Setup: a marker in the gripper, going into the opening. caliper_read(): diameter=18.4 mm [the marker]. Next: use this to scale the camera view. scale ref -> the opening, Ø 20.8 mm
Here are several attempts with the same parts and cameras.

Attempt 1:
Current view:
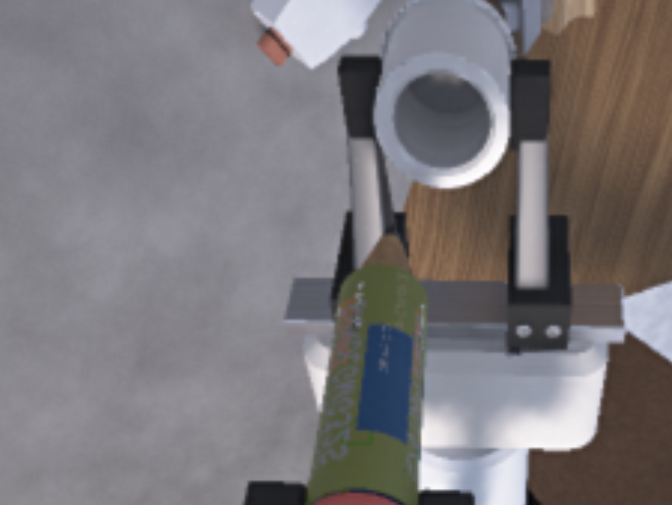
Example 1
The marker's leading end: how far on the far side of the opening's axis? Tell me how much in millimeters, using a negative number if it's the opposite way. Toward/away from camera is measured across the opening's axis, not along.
26

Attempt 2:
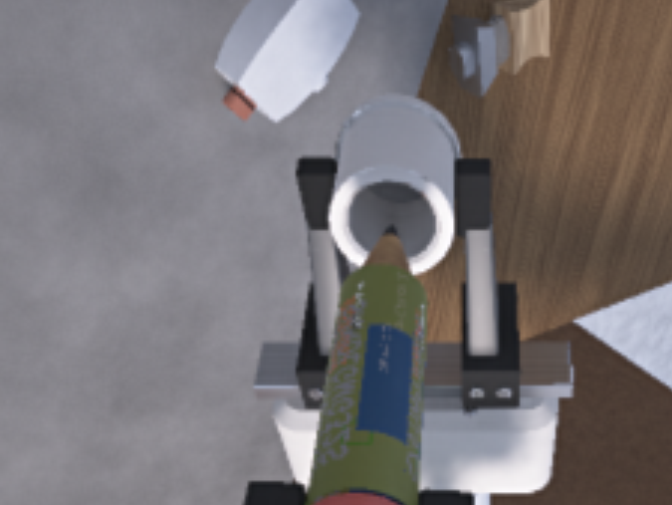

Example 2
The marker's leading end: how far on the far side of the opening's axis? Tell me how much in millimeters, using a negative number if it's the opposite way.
0

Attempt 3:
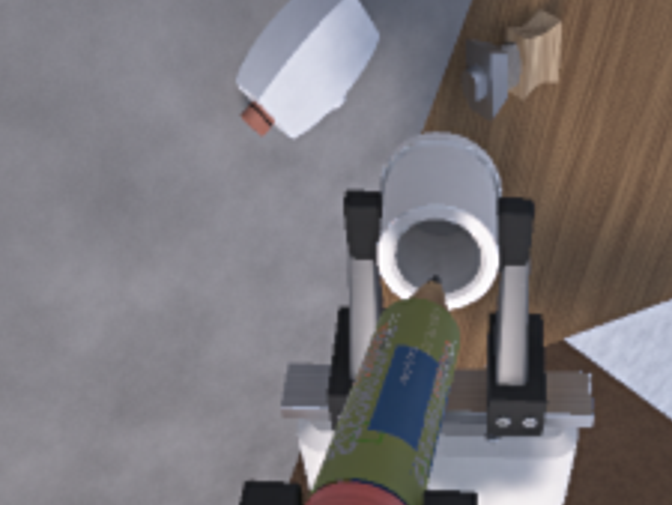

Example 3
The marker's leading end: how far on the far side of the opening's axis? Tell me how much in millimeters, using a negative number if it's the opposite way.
5

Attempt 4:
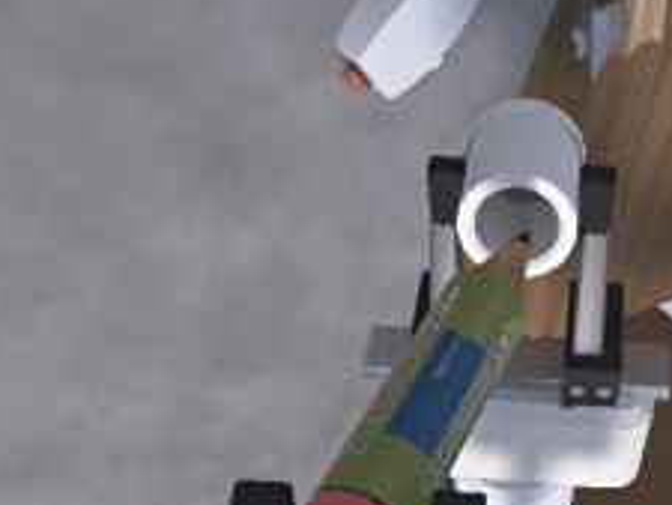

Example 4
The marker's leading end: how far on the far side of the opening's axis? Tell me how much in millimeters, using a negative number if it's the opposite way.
-6
